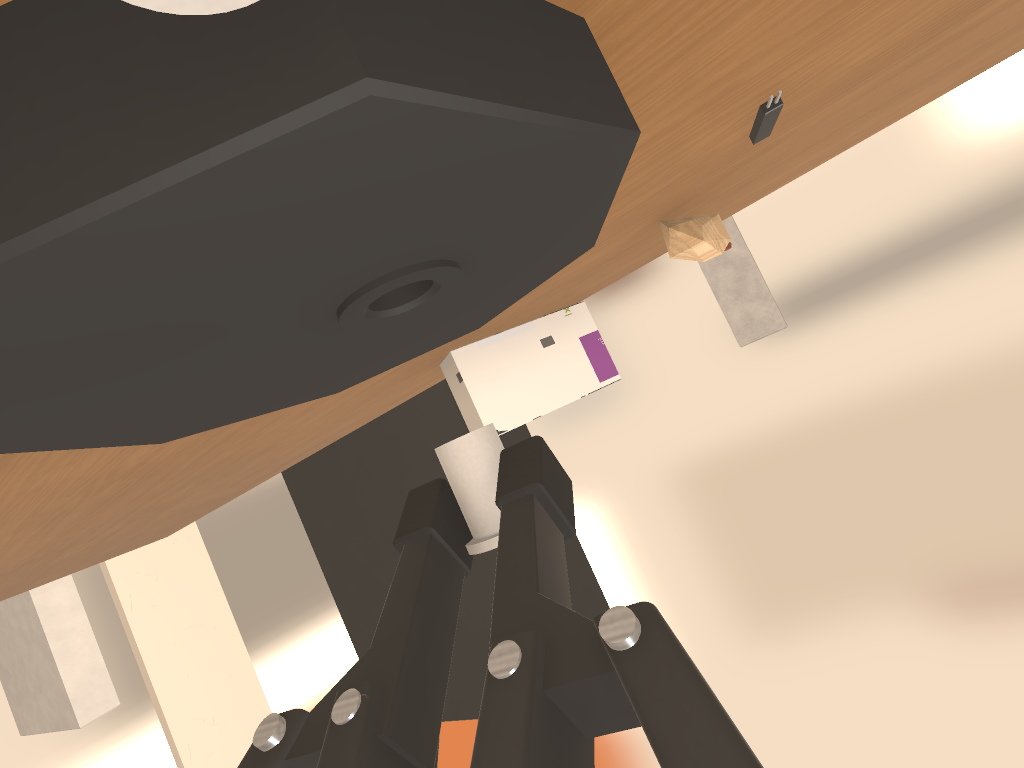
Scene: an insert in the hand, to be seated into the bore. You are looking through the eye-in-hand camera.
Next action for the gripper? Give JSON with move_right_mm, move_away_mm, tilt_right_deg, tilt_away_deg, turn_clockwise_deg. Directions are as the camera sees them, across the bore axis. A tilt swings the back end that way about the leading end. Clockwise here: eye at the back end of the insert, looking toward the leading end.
{"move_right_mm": 0.1, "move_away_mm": 0.2, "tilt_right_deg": 0, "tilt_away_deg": 0, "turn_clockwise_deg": 0}

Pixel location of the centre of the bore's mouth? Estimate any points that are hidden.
[403, 300]

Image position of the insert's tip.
[463, 435]

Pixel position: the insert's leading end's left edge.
[434, 449]

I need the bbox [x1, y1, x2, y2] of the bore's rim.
[370, 282, 435, 316]

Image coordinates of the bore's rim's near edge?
[398, 289]

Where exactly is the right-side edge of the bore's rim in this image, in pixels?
[435, 286]

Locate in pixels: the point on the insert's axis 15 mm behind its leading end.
[492, 500]

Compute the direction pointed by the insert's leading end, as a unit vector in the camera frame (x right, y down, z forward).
[-0.41, -0.91, 0.07]

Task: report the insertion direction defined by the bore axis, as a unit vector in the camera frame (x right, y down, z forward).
[-0.41, -0.91, 0.07]

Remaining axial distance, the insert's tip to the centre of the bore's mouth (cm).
3.24 cm

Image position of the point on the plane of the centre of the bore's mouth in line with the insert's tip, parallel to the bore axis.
[403, 300]
